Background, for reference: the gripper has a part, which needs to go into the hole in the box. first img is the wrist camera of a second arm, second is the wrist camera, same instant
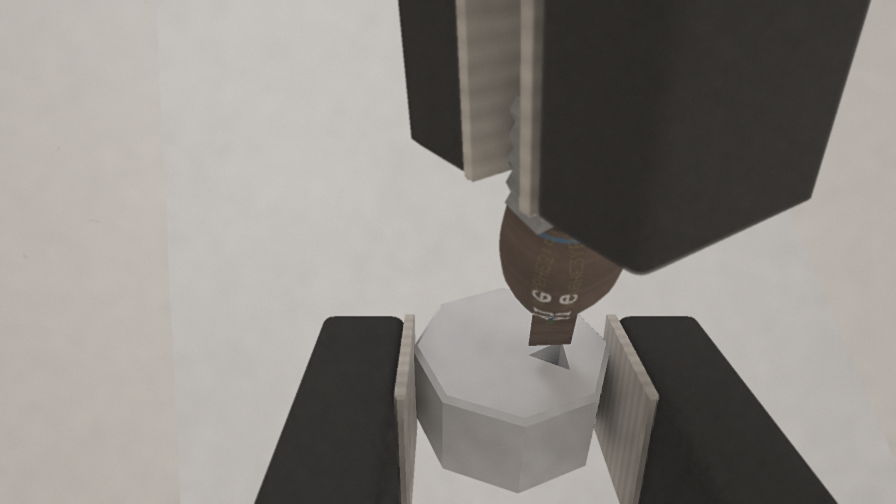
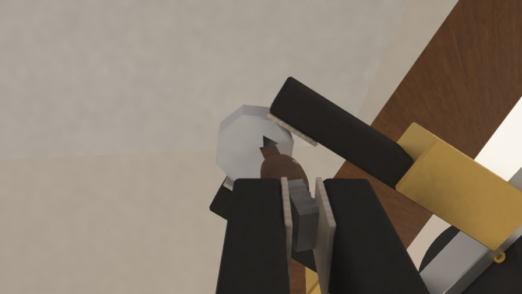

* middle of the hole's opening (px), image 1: (553, 354)
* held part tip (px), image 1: (547, 335)
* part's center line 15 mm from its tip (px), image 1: (558, 273)
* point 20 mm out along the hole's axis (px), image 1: (567, 248)
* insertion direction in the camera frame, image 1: [0.00, 0.84, 0.54]
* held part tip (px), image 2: (267, 150)
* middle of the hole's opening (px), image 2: (268, 143)
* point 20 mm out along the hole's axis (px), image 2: (271, 165)
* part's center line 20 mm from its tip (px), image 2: (282, 181)
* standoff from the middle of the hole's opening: 4.1 mm
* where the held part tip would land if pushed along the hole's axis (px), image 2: (266, 146)
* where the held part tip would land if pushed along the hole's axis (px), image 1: (545, 355)
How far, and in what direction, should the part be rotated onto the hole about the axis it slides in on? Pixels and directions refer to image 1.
30 degrees clockwise
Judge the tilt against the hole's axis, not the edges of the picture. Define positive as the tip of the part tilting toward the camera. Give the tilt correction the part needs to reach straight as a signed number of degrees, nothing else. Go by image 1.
15
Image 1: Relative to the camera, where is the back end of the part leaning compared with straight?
Toward the camera
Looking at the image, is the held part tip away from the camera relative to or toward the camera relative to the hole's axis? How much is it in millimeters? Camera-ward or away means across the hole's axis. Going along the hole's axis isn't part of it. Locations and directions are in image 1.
toward, 0.4 mm
